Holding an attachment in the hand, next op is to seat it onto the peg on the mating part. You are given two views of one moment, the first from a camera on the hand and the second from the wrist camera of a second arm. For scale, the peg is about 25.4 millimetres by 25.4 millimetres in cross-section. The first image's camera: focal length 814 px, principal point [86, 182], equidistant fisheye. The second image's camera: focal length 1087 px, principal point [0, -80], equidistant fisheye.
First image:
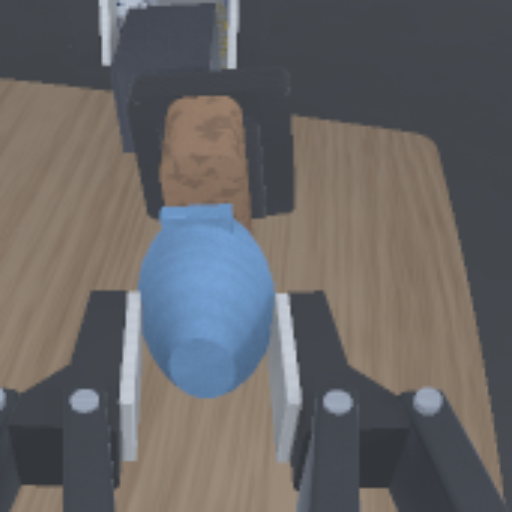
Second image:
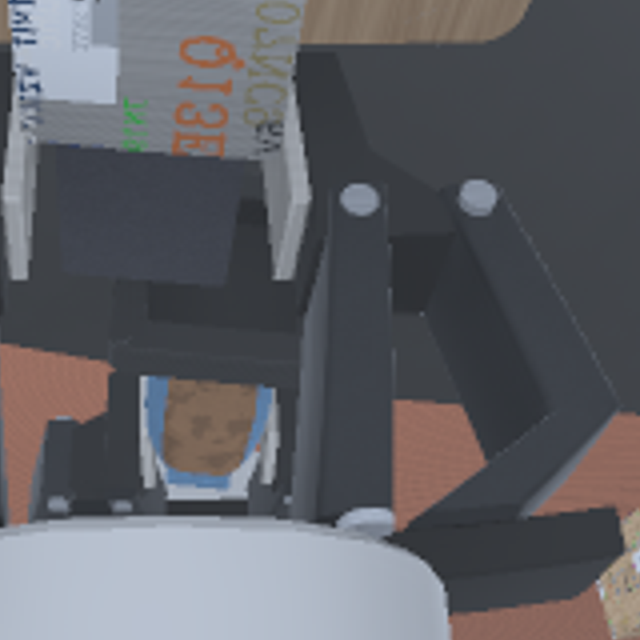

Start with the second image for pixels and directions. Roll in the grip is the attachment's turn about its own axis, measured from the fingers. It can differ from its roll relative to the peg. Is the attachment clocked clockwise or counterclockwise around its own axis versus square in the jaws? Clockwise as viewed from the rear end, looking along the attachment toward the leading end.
Counterclockwise
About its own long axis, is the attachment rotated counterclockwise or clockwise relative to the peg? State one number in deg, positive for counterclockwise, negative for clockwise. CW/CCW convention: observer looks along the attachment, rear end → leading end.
1
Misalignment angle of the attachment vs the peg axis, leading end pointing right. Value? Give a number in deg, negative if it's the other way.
-1
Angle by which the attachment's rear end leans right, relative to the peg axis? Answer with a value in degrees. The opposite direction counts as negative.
1
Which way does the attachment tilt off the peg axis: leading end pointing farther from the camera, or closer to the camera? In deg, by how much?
Closer, 2°
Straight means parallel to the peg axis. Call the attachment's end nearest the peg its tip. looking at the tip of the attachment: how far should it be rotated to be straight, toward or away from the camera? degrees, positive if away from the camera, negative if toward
+2°
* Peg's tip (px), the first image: [164, 111]
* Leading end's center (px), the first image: [216, 133]
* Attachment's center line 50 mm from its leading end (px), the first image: [208, 284]
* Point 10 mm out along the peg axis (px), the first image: [161, 133]
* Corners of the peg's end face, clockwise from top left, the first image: [109, 71], [209, 66], [217, 149], [123, 152]
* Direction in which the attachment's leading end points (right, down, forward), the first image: [0.15, -0.65, 0.75]
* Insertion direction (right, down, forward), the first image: [0.17, -0.62, 0.77]
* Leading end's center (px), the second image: [229, 260]
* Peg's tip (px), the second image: [150, 214]
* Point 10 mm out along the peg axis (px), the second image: [148, 248]
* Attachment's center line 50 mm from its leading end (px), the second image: [210, 381]
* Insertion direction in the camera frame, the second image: [-0.07, -0.77, -0.63]
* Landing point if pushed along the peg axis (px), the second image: [235, 222]
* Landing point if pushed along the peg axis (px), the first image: [217, 108]
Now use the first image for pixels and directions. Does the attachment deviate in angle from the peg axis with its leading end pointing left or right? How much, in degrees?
Left, 1°
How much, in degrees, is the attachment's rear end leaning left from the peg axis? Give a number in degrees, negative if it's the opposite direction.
-1
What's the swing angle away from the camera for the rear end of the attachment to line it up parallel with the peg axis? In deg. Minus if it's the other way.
-2
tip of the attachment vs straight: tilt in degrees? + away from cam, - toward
-2°
